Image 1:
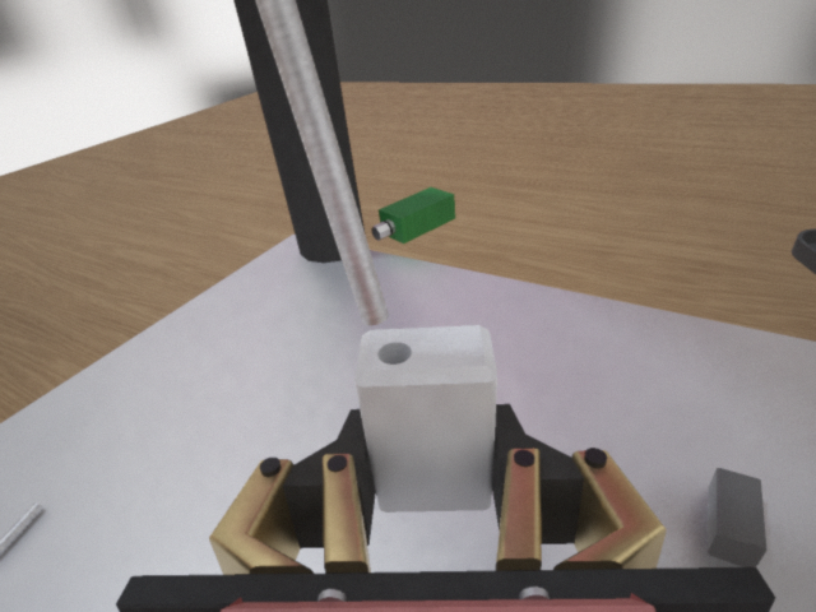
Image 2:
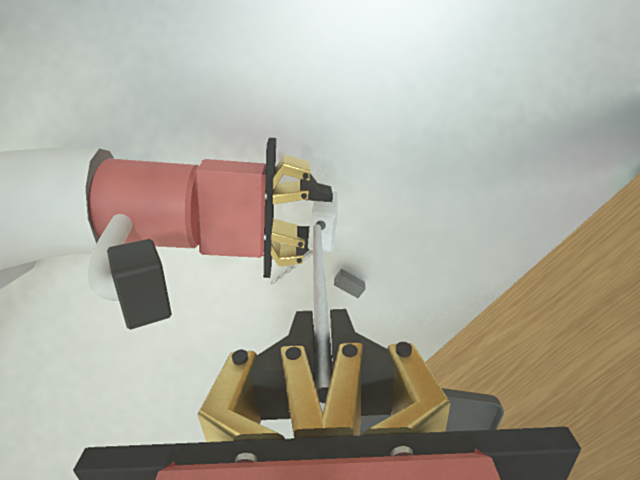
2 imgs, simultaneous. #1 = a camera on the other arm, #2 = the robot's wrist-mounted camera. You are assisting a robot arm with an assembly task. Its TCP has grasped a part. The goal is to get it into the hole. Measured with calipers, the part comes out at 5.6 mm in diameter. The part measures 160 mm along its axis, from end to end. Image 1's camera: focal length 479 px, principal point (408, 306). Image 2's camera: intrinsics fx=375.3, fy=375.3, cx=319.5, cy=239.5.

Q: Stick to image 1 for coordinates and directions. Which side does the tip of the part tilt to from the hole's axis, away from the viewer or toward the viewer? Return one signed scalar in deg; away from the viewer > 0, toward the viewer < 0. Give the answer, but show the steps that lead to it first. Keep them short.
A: If it were straight, the part would be seen about 54° from end-on
It's seen about 60° from end-on
Its rear end leans 60 - 54 = 6° away from the viewer, so its tip points toward the viewer
Answer: -6
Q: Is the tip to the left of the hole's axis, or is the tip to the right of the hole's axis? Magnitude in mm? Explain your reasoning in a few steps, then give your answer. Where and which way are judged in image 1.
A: Tip at (375, 317), hole at (394, 353)
Gap along the axis ≈ 11.3 mm
Pushed straight in, it lands at (381, 359)
Its miss has a component of 14.0 px to the left
Scale that way ≈ 4.56 px/mm
Offset = 14.0 / 4.56 = 3.1 mm
Answer: left, 3.1 mm
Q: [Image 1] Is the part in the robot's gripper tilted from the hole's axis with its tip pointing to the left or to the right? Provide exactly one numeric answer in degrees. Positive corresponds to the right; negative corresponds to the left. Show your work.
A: Tip at (375, 317)
50 mm back along its center line: (290, 47)
If it were straight, that would be at (336, 40)
The difference has a component of 49.4 px to the left
At about 6.76 px/mm, that's 49.4 / 6.76 = 7.3 mm
Its rear end leans asin(7.3 / 50) = 8° that way, so its tip points to the right
Answer: +8
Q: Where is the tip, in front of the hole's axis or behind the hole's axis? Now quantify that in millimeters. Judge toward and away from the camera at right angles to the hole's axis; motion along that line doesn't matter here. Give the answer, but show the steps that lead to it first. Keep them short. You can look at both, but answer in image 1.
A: Image 1: tip at (375, 317), hole at (394, 353)
Image 2: tip at (316, 228), hole at (320, 225)
Let g be the gap along the axis, d the offset away from image 1's camera, and s the offset to the right in image 1
s ≈ -3.1 mm
In image 1 it looks 7.6 mm out along the axis: 0.76 g + 0.65 d + 0.01 s = 7.6
In image 2 it looks -2.1 mm across the axis (right is positive): 0.98 d + 0.2 s = -2.1
Solving: g = 11.3 mm, d = -1.5 mm
Answer: in front, 1.5 mm
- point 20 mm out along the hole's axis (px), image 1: (385, 275)
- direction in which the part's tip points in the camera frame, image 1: [0.23, 0.84, 0.49]
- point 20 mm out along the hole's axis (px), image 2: (318, 238)
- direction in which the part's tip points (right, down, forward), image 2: [-0.02, -0.31, 0.95]
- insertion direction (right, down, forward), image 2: [0.07, -0.45, 0.89]
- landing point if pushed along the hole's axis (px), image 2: (318, 221)
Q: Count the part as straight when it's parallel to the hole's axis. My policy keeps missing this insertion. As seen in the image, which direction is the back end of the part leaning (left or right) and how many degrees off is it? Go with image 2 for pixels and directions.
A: Right, 4 degrees
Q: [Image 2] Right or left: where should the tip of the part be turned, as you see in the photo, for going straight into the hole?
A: right
